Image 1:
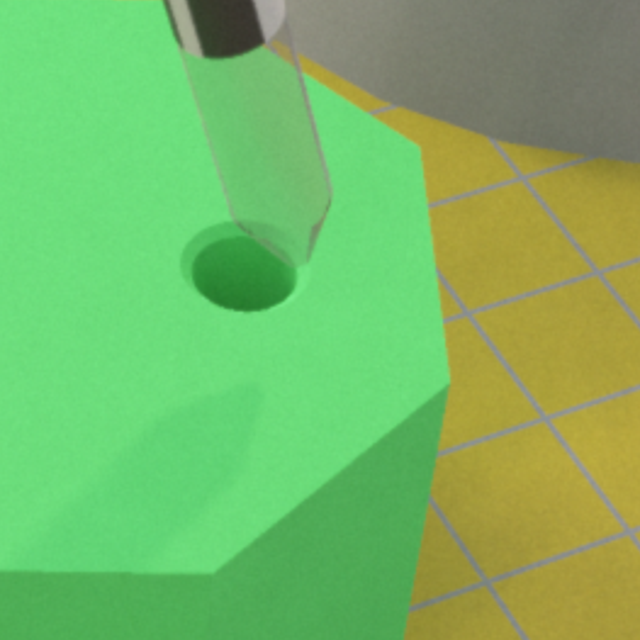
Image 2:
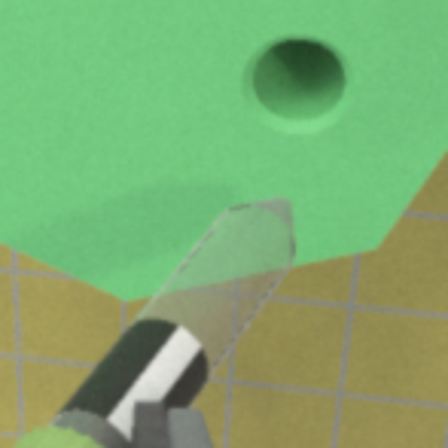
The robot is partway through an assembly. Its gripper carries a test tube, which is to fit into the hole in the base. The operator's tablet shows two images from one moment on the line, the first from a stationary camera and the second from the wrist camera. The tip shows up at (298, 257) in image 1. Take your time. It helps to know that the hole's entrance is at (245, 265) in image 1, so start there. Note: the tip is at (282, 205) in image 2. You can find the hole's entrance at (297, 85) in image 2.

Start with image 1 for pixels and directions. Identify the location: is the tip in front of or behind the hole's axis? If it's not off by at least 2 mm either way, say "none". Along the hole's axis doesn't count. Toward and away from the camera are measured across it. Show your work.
Image 1: tip at (298, 257), hole at (245, 265)
Image 2: tip at (282, 205), hole at (297, 85)
Let g be the gap along the axis, d the offset away from image 1's camera, and s the offset to the right in image 1
s ≈ 4.5 mm
In image 1 it looks 1.1 mm out along the axis: 0.71 g + 0.7 d - 0.01 s = 1.1
In image 2 it looks 12.2 mm out along the axis: 0.49 g - 0.79 d + 0.38 s = 12.2
Solving: g = 9.1 mm, d = -7.6 mm
Answer: In front

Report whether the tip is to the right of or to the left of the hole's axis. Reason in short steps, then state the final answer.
Tip at (298, 257), hole at (245, 265)
Gap along the axis ≈ 9.2 mm
Pushed straight in, it lands at (289, 332)
Its miss has a component of 51.0 px to the right
Scale that way ≈ 11.42 px/mm
Offset = 51.0 / 11.42 = 4.5 mm
Answer: Right

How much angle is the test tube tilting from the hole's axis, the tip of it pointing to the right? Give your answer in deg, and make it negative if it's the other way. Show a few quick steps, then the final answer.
Tip at (298, 257)
20 mm back along its center line: (251, 97)
If it were straight, that would be at (318, 76)
The difference has a component of 64.3 px to the left
At about 12.8 px/mm, that's 64.3 / 12.8 = 5.0 mm
Its tail end leans asin(5.0 / 20) = 14° that way, so its tip points to the right
Answer: +14

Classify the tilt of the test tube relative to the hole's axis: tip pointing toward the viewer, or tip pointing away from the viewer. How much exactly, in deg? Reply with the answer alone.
Away, 7 degrees

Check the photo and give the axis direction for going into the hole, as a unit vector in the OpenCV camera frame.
[-0.03, 0.69, 0.72]

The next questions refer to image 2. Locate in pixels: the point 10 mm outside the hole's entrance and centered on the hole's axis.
(288, 135)

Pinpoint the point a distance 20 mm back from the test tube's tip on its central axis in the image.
(204, 307)

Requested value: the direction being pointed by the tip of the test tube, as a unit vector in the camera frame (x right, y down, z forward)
[0.49, -0.55, 0.68]

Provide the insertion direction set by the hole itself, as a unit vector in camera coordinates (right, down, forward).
[0.23, -0.63, 0.75]

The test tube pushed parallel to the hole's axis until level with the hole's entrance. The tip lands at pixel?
(290, 159)

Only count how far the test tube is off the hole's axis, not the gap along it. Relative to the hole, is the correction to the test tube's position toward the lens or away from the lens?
Toward the lens

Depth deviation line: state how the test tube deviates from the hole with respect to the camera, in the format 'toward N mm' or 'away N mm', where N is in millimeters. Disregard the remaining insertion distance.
away 8.8 mm
